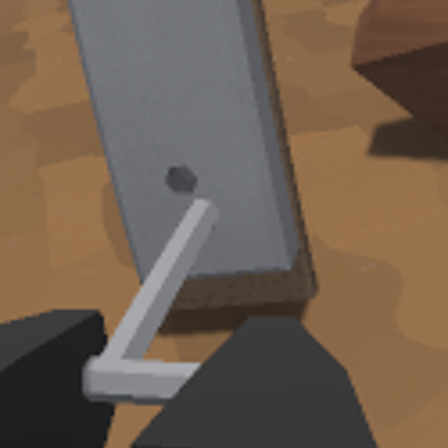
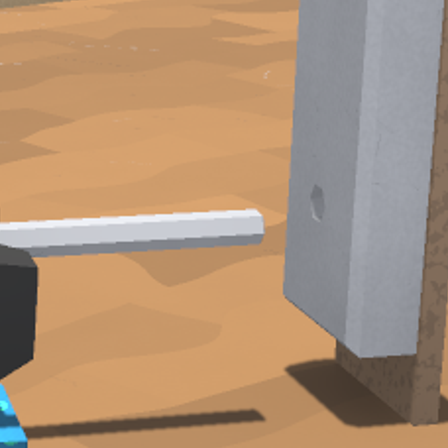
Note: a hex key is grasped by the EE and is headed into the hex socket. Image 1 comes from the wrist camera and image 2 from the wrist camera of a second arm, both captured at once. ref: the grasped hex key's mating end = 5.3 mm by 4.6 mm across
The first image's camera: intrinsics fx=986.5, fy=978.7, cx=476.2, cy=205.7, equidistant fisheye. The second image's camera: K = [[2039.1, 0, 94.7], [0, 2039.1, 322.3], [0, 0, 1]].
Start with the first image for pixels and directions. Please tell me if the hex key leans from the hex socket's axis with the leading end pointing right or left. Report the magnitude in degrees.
0 deg
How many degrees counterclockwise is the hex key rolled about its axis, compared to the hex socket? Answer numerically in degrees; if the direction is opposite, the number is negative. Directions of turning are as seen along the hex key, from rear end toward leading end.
-7
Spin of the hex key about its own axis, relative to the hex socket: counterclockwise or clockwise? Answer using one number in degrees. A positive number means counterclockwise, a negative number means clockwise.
-7
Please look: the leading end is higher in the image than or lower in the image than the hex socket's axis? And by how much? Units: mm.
0.3 mm lower
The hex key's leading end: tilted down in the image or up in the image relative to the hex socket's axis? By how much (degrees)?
0 deg
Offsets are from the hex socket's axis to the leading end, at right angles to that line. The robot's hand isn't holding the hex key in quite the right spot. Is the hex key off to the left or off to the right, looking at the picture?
It's off to the right.
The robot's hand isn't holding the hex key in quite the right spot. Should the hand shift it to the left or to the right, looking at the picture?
It should shift it to the left.
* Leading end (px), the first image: [204, 212]
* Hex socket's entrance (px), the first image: [181, 180]
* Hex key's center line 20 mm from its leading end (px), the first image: [170, 272]
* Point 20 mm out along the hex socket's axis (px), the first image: [146, 232]
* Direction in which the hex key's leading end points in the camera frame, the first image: [0.01, -0.42, 0.91]
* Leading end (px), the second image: [259, 226]
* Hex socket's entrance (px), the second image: [317, 203]
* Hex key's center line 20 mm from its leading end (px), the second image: [130, 233]
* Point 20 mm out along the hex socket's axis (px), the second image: [193, 209]
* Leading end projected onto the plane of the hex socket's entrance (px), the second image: [335, 222]
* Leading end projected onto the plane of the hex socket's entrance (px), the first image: [222, 182]
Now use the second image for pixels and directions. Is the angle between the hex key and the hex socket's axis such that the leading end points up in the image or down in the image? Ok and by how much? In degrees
0 deg
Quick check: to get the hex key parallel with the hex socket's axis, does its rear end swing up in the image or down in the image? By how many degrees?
0 deg
